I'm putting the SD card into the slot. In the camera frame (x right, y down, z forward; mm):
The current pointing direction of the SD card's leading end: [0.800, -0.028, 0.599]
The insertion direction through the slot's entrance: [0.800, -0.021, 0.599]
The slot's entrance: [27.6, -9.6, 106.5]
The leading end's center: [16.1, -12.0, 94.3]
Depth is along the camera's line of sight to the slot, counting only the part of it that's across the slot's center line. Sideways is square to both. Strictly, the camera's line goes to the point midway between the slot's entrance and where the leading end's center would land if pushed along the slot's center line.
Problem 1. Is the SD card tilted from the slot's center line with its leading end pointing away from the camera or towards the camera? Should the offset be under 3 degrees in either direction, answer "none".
none
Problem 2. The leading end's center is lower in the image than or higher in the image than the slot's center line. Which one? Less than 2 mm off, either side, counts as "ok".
Higher
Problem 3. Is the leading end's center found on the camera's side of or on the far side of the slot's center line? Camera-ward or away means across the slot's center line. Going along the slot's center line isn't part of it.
Camera's side
